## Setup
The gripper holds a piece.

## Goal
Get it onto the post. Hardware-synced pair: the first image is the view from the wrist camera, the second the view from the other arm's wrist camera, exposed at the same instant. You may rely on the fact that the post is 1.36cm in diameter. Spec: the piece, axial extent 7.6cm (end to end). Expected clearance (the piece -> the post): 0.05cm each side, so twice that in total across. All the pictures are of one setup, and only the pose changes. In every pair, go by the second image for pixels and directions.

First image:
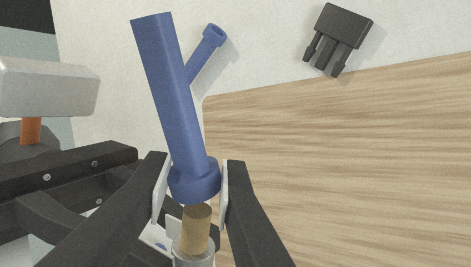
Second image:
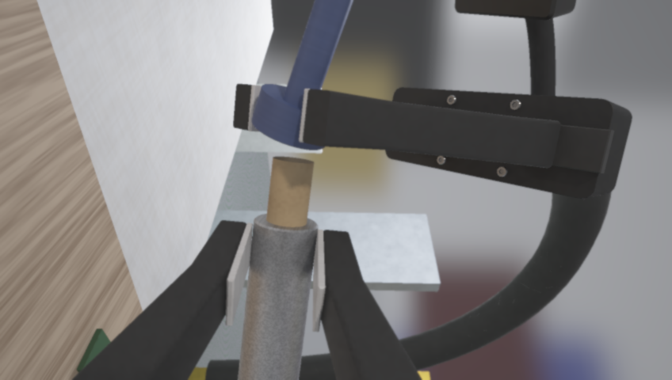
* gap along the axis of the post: 8.7 mm

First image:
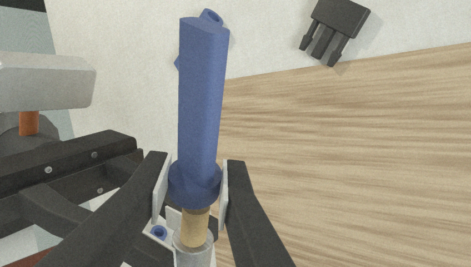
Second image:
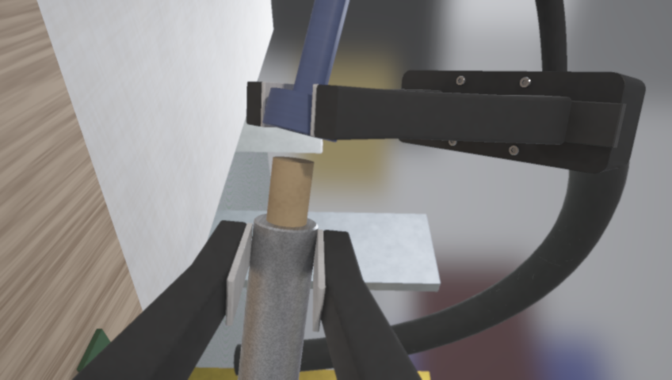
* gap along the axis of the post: 9.0 mm

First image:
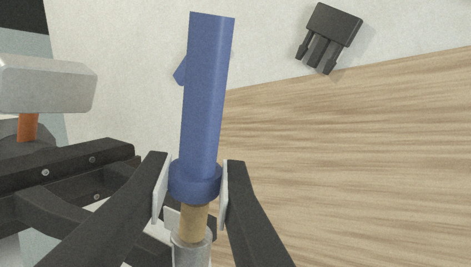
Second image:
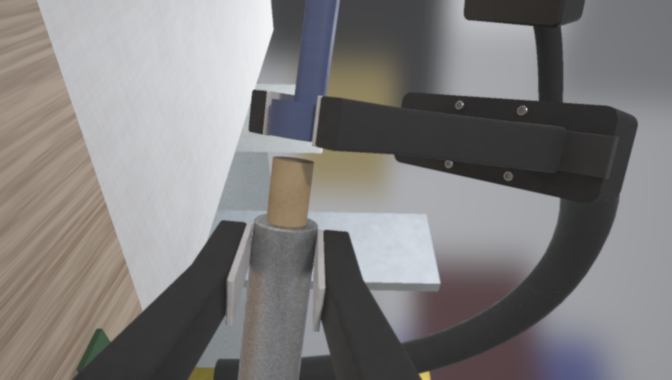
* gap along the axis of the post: 7.2 mm
